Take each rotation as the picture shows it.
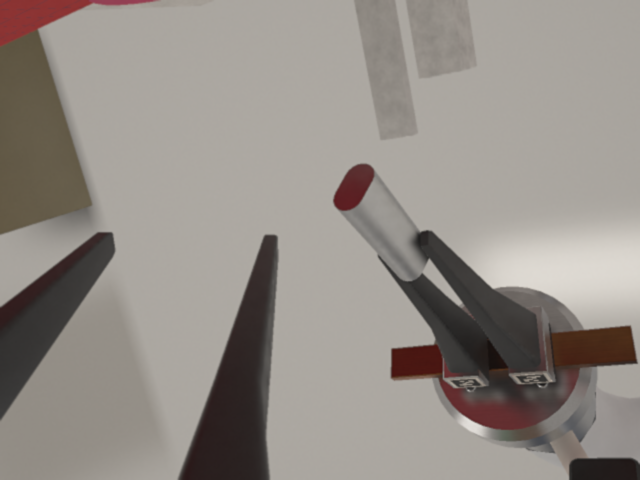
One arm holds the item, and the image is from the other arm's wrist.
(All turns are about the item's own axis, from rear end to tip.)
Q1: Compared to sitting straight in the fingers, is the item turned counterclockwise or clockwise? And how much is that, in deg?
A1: clockwise, 28°
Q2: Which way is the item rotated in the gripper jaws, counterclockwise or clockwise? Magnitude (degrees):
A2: clockwise, 28°
